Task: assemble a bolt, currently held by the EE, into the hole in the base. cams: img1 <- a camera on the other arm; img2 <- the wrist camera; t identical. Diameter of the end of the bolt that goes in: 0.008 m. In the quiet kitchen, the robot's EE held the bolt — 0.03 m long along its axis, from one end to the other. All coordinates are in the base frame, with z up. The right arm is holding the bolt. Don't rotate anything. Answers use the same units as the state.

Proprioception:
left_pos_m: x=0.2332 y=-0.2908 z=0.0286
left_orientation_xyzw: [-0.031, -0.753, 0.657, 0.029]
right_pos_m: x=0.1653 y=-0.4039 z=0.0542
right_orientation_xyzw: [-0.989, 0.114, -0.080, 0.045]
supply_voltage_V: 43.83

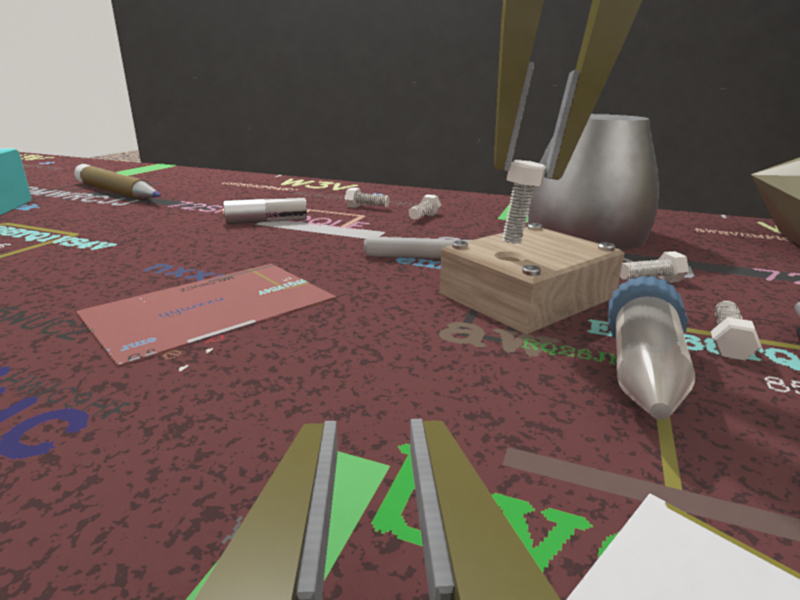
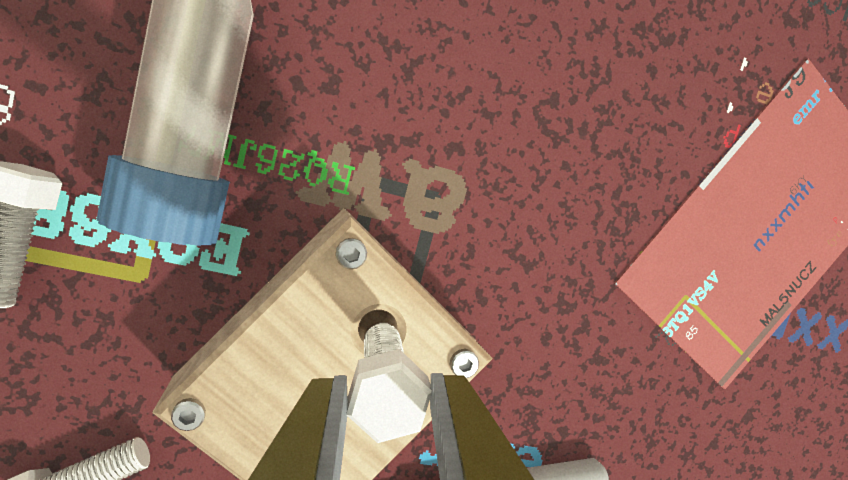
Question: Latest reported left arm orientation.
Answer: [-0.031, -0.753, 0.657, 0.029]
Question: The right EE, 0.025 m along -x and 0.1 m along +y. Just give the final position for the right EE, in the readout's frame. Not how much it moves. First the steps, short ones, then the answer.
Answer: Now at x=0.1653 y=-0.4039 z=0.0542
Move by x=-0.0250 y=0.1000 z=0.0000
x: 0.1653 - 0.0250 = 0.1403
y: -0.4039 + 0.1000 = -0.3039
z: 0.0542 + 0.0000 = 0.0542
Answer: x=0.1403 y=-0.3039 z=0.0542
